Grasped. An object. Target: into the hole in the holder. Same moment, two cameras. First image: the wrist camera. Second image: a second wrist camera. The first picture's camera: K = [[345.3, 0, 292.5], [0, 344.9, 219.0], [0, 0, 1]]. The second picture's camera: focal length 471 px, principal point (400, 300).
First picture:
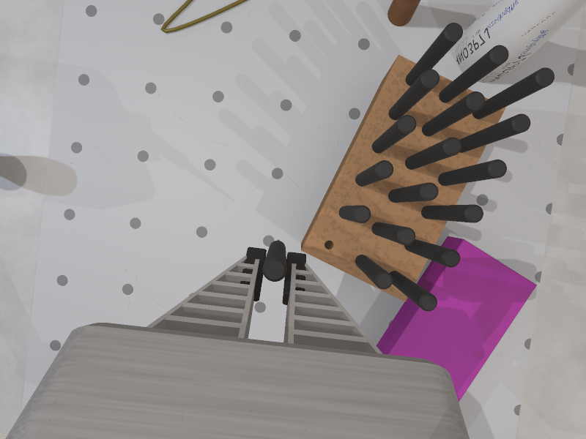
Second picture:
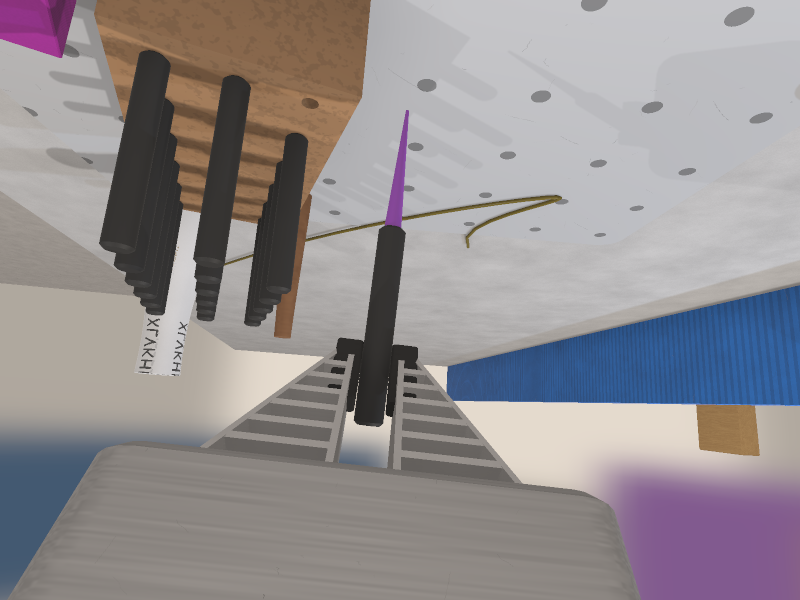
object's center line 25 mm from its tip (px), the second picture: (399, 176)
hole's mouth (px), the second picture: (310, 103)

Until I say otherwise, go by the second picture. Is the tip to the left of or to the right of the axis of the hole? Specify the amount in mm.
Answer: 33.6 mm right

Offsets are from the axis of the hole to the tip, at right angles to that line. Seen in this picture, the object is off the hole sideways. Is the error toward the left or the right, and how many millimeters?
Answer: Toward the right, 33.6 mm
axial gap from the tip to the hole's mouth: 0.2 mm
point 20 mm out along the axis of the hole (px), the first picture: (331, 248)

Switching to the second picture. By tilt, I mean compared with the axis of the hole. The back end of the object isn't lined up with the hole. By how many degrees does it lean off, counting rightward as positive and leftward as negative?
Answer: -3°

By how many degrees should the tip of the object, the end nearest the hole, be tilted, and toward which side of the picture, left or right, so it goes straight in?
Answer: 3° to the left
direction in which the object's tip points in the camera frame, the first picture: [-0.03, -0.04, 1.00]
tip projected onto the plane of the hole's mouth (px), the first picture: (278, 240)
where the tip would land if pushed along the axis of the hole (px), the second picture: (407, 110)
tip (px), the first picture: (278, 240)
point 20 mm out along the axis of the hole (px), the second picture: (303, 156)
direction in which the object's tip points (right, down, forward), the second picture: [0.11, -0.97, 0.22]
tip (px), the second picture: (407, 110)
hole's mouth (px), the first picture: (329, 244)
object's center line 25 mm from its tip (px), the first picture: (277, 244)

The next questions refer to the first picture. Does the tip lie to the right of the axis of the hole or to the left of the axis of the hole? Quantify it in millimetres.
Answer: 33.7 mm left

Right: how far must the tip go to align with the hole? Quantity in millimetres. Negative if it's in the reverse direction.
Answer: 33.7
